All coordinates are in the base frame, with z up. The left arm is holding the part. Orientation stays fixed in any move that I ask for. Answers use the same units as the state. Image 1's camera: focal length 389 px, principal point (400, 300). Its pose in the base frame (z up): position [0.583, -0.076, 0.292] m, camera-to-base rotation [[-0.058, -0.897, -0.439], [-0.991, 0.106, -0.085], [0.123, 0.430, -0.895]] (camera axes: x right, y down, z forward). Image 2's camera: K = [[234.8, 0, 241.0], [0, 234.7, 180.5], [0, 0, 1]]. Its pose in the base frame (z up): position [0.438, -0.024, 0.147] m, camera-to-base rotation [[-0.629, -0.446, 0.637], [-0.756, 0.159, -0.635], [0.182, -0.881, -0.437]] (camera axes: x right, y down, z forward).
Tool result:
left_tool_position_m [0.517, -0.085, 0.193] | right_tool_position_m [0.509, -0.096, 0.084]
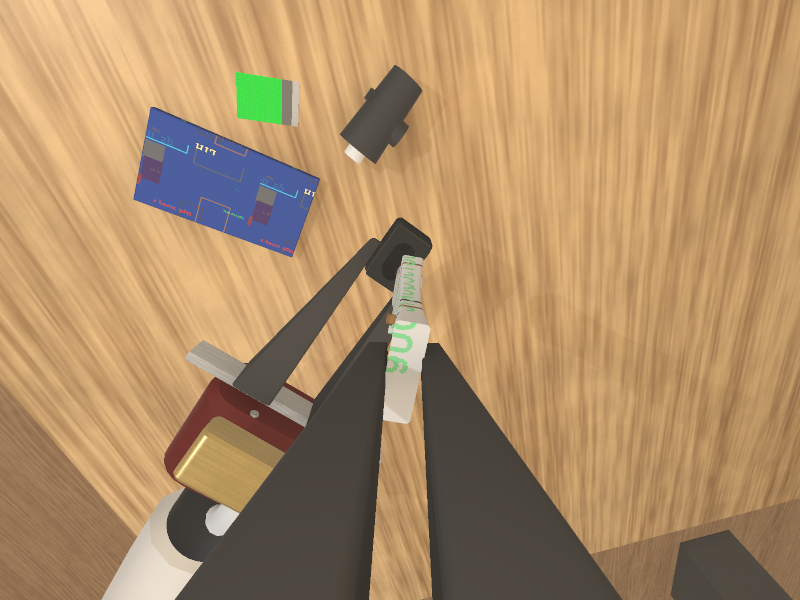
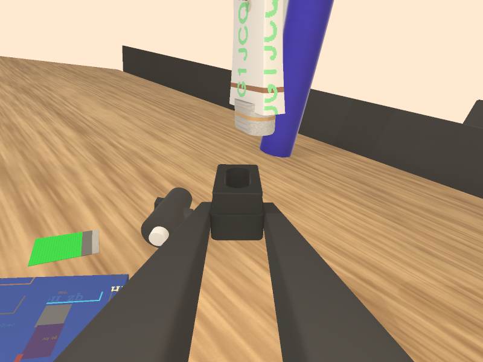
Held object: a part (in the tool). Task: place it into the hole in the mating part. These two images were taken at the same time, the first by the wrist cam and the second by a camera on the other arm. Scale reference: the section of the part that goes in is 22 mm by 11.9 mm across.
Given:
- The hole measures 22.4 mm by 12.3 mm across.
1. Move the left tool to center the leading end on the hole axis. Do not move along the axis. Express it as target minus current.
[0.005, 0.005, -0.001]
